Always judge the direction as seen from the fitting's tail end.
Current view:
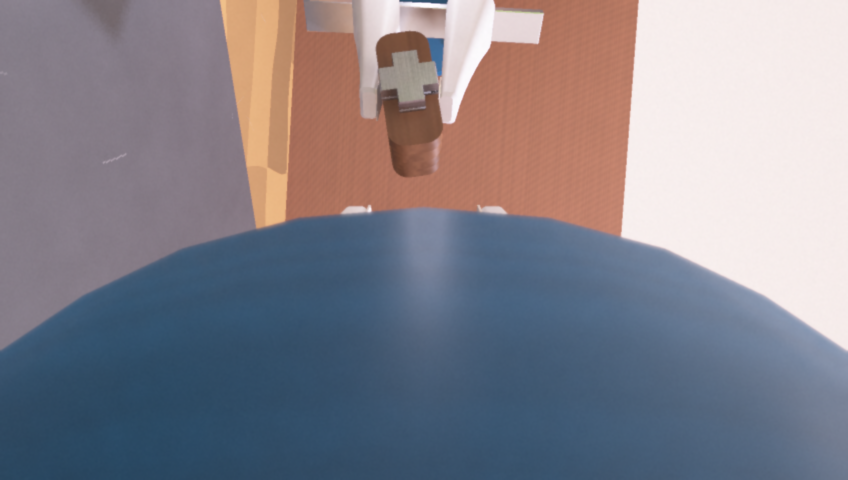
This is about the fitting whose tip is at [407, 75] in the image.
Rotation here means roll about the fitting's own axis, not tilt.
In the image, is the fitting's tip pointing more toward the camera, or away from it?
toward

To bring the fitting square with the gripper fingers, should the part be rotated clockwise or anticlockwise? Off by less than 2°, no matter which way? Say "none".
anticlockwise

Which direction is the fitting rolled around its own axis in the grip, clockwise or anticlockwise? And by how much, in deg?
clockwise, 12°
